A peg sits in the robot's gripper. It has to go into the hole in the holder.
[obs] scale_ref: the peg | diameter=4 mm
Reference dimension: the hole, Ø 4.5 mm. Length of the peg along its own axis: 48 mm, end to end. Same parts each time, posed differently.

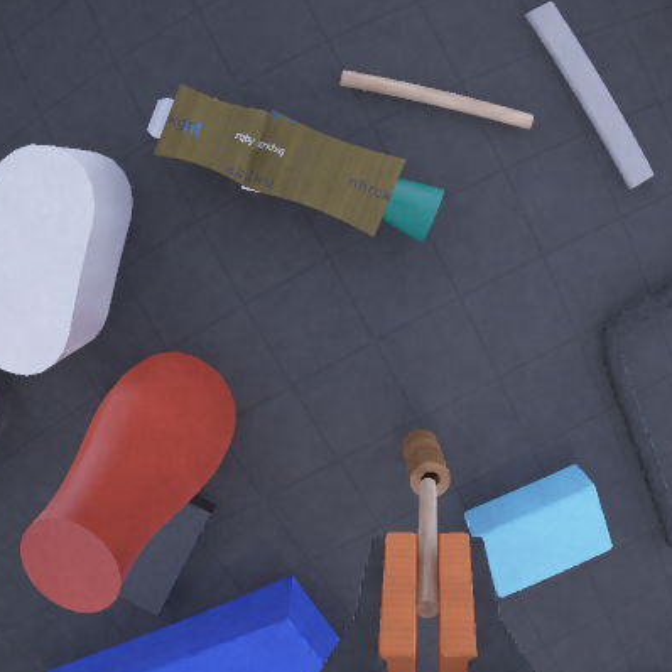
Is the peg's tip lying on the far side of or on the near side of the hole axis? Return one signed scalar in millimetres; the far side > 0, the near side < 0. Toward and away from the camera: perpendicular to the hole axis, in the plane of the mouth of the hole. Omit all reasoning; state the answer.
1.0
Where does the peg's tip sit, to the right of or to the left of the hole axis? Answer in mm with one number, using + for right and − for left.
-0.9
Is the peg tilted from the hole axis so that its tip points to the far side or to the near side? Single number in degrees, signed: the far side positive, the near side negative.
2
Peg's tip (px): [427, 485]

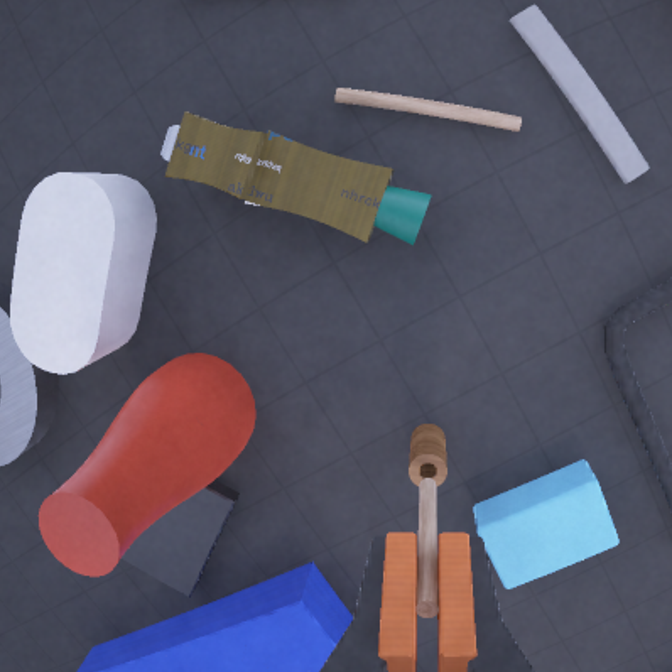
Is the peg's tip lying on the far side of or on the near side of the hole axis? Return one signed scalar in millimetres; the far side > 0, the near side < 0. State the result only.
0.0
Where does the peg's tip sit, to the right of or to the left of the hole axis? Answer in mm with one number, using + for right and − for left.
0.0
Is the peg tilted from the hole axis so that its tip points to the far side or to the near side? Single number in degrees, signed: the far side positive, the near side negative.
0
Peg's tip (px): [427, 485]
